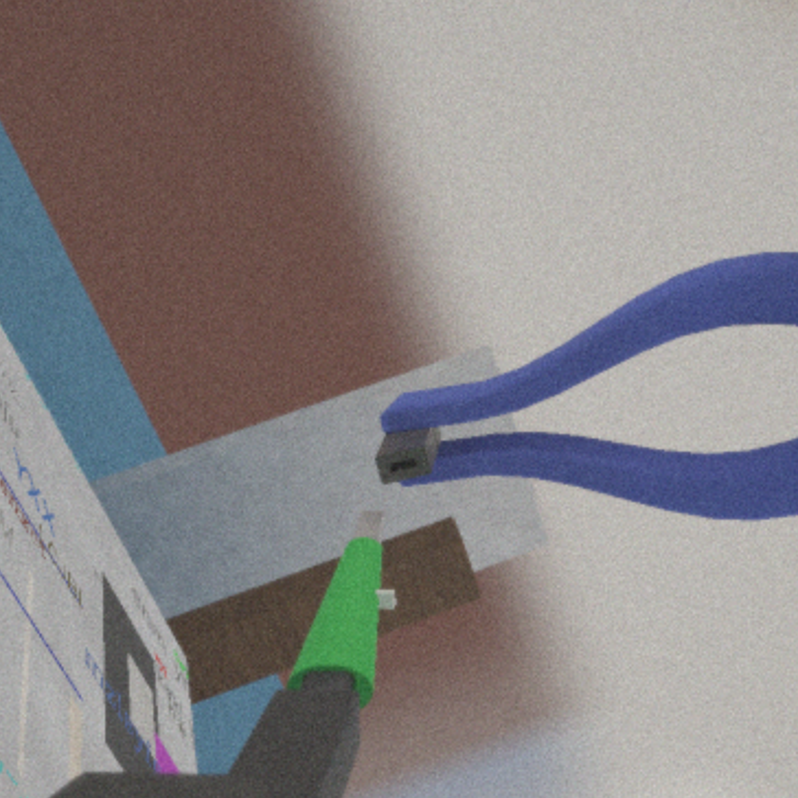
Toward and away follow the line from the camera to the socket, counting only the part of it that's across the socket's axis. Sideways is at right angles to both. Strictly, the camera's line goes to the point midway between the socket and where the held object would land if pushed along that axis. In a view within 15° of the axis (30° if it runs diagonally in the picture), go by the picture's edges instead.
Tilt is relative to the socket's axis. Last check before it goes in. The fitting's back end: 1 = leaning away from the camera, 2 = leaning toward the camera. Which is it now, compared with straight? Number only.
1
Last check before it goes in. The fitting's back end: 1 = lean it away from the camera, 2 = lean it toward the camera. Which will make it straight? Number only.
2
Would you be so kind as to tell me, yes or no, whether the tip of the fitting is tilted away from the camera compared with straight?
No
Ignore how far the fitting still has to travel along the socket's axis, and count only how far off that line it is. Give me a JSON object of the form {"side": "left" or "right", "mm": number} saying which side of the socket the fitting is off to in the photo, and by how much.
{"side": "left", "mm": 2.0}
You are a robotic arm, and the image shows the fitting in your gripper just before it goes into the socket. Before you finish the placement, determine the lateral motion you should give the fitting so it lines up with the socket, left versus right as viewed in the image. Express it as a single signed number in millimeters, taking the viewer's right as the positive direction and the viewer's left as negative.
+2.0 mm
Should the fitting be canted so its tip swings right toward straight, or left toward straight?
Right
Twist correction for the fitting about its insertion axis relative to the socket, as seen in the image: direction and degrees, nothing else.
counterclockwise 15°
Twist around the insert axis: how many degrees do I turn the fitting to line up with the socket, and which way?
15°, counterclockwise
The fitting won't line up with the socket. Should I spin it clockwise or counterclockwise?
Spin it 15° counterclockwise.
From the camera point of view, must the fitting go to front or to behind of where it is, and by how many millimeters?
To front, 7.9 mm
